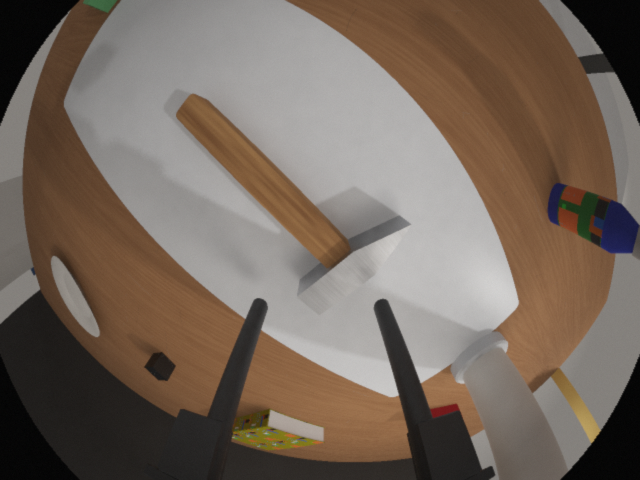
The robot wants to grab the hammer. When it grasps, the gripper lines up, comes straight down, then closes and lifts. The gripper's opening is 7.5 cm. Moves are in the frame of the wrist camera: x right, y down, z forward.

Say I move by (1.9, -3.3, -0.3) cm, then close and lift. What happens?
It's held firmly, and lifts cleanly.

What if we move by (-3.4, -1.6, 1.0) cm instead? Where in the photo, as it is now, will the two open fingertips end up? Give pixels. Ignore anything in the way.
(229, 277) and (325, 280)
